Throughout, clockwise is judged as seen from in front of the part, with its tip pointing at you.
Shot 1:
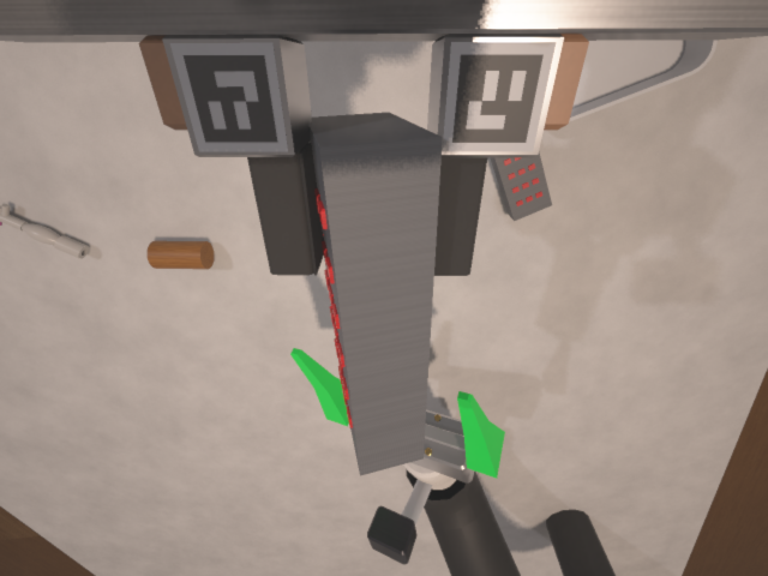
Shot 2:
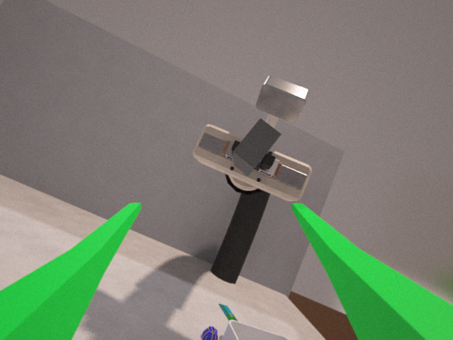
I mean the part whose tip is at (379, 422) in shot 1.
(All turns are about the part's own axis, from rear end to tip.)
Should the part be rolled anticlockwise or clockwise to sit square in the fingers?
Anticlockwise
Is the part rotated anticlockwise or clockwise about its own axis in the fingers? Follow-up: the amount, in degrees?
Clockwise, 15 degrees
